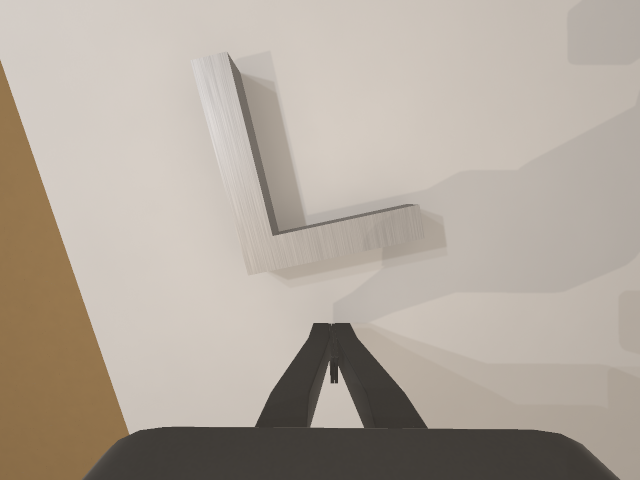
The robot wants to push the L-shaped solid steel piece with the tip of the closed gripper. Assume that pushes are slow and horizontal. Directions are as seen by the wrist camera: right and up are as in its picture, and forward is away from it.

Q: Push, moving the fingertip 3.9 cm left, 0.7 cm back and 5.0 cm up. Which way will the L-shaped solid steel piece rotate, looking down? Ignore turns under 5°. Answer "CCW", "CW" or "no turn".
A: CW
